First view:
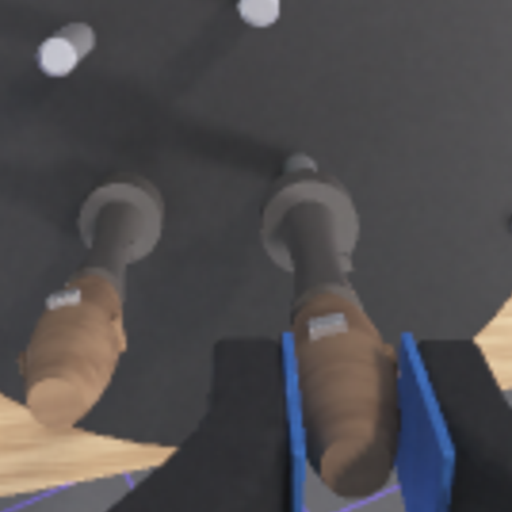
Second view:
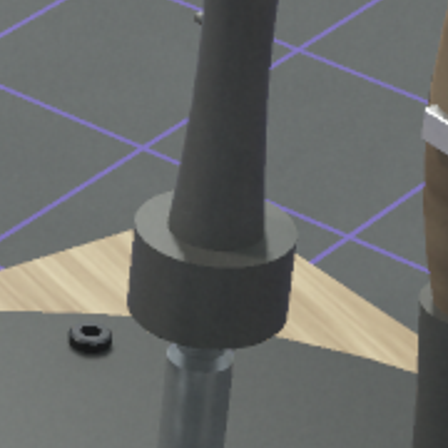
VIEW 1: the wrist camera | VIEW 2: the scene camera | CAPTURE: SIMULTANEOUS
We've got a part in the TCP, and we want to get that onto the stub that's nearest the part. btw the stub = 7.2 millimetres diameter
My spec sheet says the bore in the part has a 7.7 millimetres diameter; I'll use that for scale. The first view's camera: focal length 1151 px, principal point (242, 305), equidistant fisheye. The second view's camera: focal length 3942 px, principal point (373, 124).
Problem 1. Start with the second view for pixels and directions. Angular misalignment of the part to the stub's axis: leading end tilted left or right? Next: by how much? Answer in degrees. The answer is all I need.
0°

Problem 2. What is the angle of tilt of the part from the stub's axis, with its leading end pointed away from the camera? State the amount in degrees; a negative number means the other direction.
0
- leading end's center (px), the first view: (306, 213)
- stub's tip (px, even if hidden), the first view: (306, 206)
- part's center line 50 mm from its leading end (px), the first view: (325, 308)
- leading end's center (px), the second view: (207, 309)
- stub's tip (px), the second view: (201, 347)
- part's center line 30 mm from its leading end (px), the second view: (234, 55)
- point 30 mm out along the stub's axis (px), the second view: (228, 95)
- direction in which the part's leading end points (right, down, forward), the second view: [-0.11, 0.88, 0.46]
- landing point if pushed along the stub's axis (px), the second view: (202, 348)
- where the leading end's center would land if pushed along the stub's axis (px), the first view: (305, 206)
